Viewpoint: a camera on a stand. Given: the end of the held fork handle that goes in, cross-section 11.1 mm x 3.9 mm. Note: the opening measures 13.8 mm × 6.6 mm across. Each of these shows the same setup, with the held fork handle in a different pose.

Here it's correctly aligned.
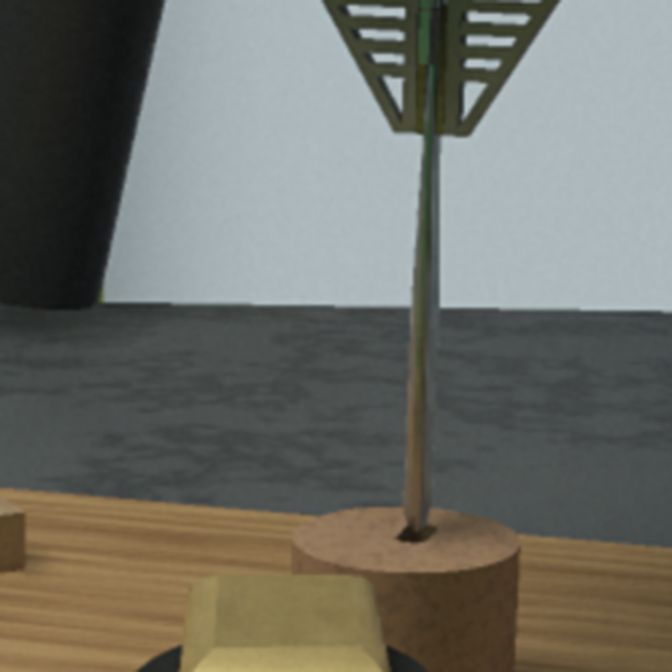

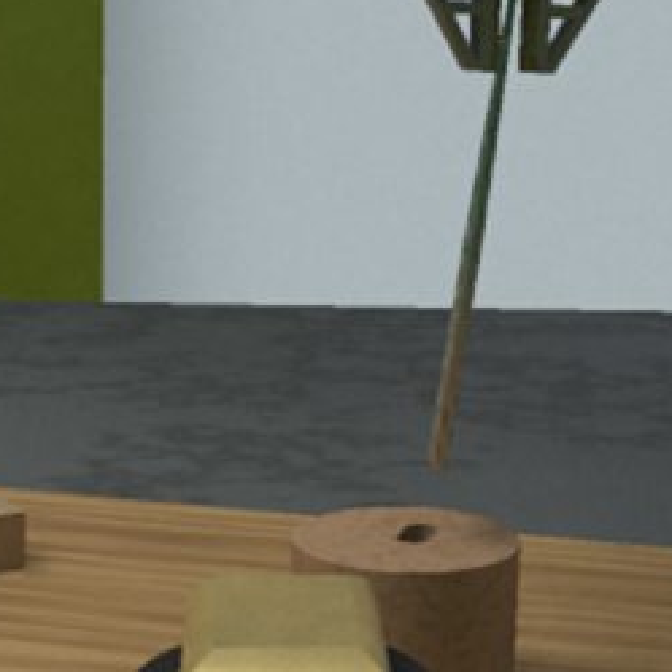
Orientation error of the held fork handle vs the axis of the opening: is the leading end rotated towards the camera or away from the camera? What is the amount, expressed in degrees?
towards, 1°

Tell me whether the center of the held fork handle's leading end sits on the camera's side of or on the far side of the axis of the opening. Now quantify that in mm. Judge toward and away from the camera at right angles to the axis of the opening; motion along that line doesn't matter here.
camera's side, 2.6 mm

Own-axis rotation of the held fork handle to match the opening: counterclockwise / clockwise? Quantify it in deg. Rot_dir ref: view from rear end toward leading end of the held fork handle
clockwise, 11°

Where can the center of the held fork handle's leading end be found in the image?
(436, 466)

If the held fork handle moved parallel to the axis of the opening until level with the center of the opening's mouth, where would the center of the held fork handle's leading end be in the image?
(433, 537)

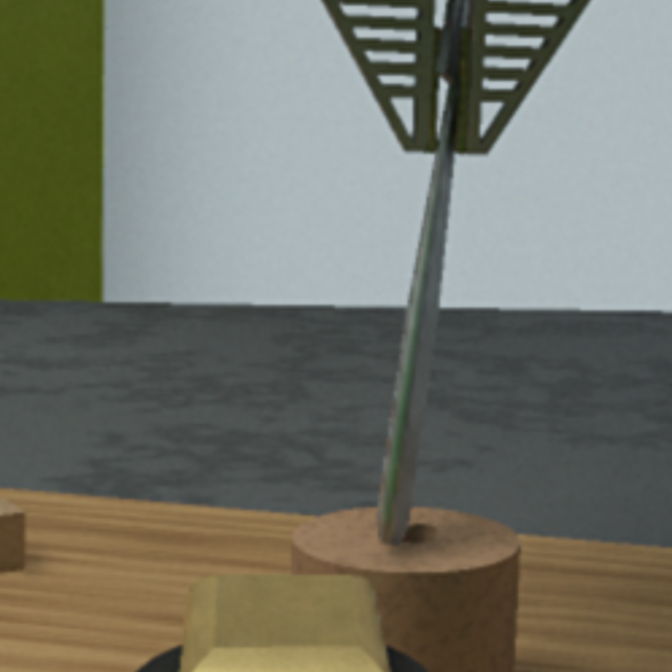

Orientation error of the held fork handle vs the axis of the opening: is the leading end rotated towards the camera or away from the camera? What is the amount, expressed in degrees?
towards, 21°

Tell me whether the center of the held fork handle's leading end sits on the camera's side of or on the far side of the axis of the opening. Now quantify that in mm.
camera's side, 14.7 mm

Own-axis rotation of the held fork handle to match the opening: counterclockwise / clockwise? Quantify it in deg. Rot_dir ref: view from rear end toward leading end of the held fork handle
counterclockwise, 7°

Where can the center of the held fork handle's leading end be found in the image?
(389, 544)

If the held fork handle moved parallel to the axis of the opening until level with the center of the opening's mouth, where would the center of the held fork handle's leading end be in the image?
(389, 554)

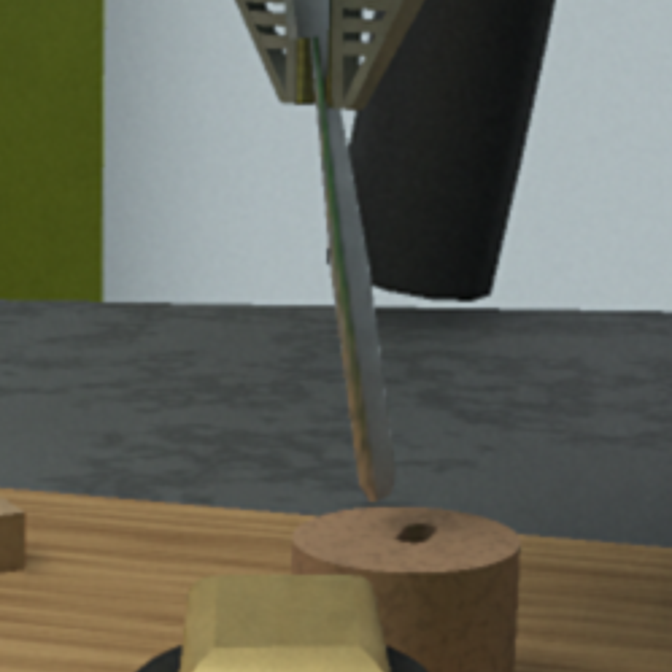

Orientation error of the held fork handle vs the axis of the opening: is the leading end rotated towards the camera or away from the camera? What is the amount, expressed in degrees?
towards, 3°

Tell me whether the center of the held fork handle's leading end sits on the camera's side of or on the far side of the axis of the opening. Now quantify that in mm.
far side, 3.9 mm

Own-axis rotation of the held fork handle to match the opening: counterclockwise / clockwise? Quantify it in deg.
counterclockwise, 15°

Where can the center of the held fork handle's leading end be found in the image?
(380, 497)

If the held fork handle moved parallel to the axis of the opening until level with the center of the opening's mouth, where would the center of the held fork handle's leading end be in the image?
(379, 526)

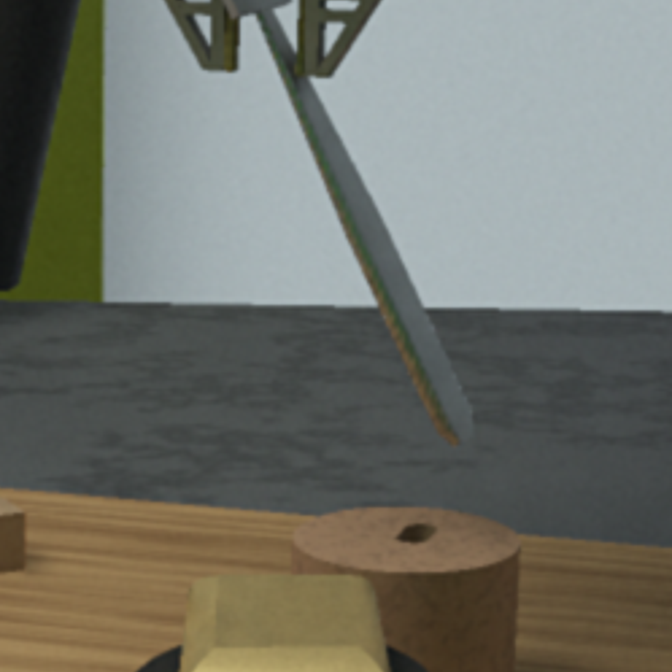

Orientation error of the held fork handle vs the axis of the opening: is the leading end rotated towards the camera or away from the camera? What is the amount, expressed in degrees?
towards, 6°

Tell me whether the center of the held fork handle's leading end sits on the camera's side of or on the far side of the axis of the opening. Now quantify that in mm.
camera's side, 2.0 mm

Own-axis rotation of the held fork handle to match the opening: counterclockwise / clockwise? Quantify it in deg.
counterclockwise, 18°

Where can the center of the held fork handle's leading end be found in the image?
(463, 440)

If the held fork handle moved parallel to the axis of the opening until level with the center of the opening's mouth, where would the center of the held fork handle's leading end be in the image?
(459, 537)

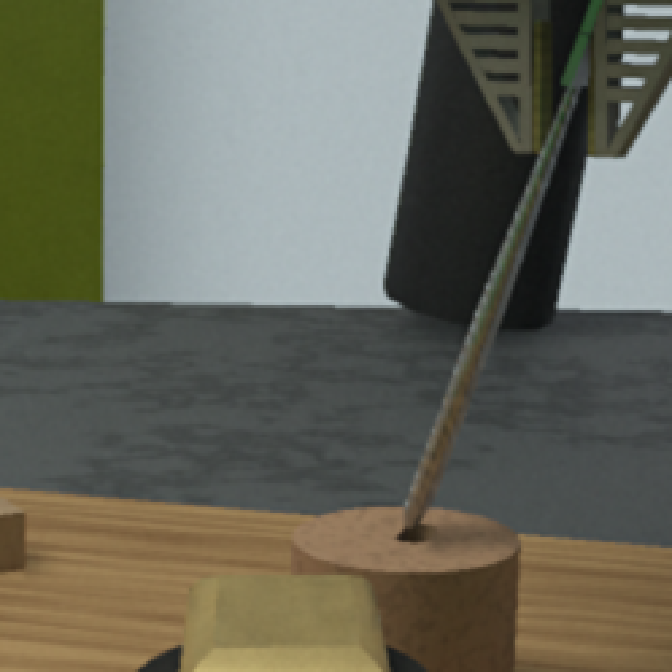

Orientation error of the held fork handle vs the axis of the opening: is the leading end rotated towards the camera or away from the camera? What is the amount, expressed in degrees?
away, 3°

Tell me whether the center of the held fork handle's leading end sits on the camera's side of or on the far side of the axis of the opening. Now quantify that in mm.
camera's side, 3.6 mm

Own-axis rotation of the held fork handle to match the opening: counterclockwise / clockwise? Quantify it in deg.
counterclockwise, 2°

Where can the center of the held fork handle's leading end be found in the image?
(411, 523)

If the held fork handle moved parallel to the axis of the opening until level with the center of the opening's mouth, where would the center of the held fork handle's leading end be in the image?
(410, 538)
